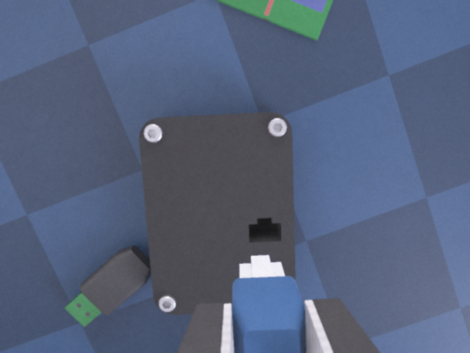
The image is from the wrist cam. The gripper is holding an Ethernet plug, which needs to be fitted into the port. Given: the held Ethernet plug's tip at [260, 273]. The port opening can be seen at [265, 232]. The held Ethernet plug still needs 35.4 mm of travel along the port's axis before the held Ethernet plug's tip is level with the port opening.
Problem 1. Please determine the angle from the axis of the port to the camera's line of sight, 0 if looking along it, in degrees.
19

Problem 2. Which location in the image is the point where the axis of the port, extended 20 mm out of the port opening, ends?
[269, 253]

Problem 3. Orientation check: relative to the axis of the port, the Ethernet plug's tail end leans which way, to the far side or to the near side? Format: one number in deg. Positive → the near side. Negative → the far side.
0

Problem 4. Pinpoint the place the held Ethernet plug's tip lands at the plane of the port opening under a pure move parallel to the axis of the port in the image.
[254, 232]

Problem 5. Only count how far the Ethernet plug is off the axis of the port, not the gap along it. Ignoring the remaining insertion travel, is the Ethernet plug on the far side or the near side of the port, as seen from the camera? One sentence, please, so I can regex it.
It is on the near side.

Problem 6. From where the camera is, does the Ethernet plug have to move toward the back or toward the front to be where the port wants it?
back

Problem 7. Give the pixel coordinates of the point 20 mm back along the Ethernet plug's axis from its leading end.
[266, 312]

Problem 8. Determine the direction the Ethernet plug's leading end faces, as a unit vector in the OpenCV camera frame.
[0.00, -0.17, 0.99]

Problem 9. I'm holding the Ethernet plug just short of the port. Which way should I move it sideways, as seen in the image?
Right.

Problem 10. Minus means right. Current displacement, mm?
3.9 mm
